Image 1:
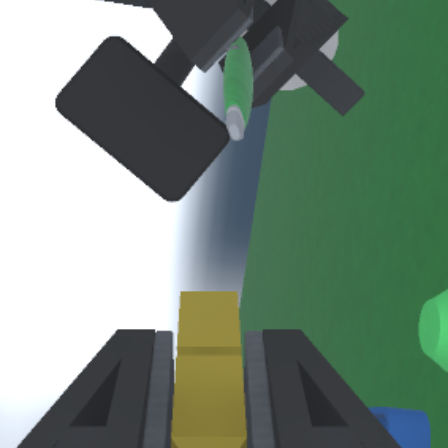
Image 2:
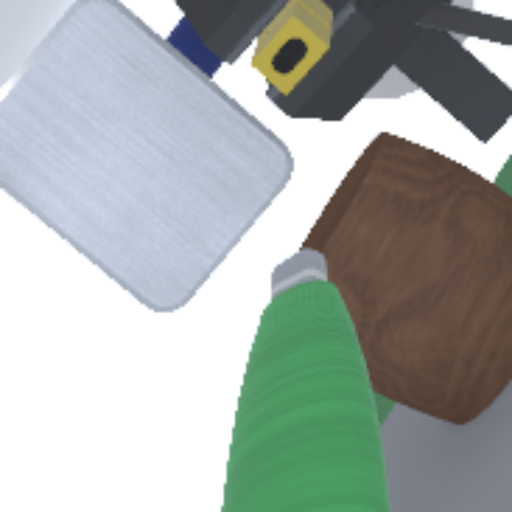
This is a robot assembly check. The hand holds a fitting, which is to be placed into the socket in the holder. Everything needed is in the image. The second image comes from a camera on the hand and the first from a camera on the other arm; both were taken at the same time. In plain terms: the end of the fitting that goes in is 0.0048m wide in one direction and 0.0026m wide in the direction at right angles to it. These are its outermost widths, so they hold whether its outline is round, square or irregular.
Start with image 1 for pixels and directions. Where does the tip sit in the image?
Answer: [234, 132]
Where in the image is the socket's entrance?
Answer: [209, 325]
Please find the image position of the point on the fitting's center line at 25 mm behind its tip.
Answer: [237, 93]
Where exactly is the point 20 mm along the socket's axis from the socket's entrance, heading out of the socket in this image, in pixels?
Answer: [209, 240]
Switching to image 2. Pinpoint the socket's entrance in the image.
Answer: [289, 55]
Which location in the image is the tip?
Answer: [298, 261]
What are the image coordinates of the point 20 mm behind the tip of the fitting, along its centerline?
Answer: [300, 371]
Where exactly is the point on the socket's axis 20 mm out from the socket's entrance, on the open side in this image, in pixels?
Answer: [281, 96]
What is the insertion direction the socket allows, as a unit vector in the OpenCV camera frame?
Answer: [0.07, -0.28, 0.96]
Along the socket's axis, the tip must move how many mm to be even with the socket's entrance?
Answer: 64 mm
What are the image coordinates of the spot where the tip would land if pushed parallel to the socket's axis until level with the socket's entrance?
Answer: [319, 78]
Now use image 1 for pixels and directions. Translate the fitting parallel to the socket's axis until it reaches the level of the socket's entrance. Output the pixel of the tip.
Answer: [252, 328]
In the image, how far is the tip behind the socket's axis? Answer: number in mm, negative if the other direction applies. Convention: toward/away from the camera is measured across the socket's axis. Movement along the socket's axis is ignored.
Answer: 1
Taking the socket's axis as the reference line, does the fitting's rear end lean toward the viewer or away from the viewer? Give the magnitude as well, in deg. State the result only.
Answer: 0.7° away
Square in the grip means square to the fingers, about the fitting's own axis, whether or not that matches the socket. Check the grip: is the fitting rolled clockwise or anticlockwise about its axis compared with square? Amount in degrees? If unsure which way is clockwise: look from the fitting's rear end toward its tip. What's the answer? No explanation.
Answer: 28.9° anticlockwise
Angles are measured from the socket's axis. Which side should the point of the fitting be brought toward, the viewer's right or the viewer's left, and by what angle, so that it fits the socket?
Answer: The viewer's right, 3.1°
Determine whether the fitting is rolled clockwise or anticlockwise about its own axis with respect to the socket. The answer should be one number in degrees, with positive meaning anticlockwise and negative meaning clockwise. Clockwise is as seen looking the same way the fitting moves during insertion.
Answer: -19.2
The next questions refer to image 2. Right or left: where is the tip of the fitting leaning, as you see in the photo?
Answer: left
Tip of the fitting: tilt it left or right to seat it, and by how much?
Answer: Right by 2.7°
